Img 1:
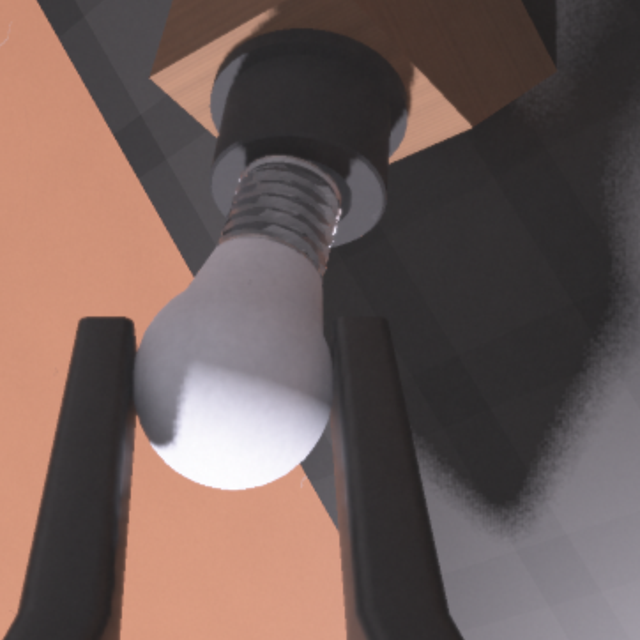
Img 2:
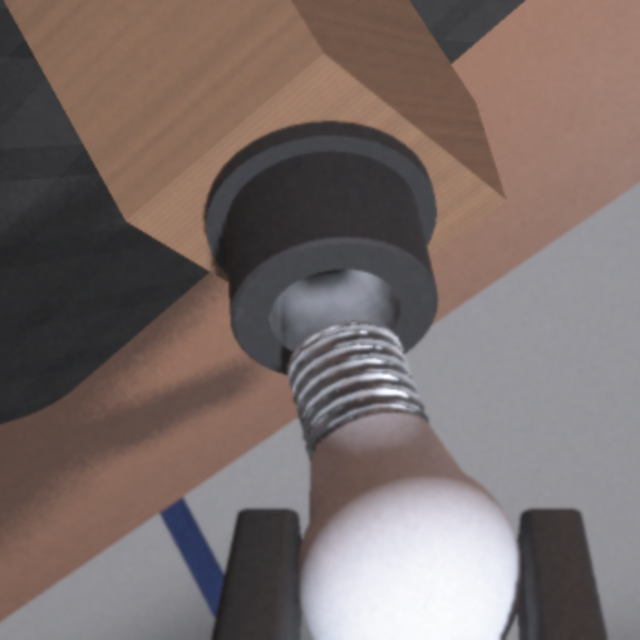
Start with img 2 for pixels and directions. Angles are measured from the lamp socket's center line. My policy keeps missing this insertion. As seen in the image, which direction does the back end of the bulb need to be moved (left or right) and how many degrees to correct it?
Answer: Left, 7 degrees
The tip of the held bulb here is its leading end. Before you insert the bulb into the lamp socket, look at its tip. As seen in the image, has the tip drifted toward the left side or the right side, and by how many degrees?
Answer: The left side, 7 degrees
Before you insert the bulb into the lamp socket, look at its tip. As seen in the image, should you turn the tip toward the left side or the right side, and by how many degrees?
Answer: The right side, 7 degrees
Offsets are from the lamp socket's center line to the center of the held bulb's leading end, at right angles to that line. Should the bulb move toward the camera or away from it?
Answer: toward
